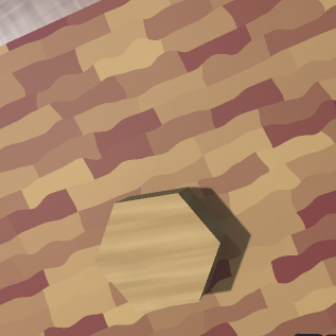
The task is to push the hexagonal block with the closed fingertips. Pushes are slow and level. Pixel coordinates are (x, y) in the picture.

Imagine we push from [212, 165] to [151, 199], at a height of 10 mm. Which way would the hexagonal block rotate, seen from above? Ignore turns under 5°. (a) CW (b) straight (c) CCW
c
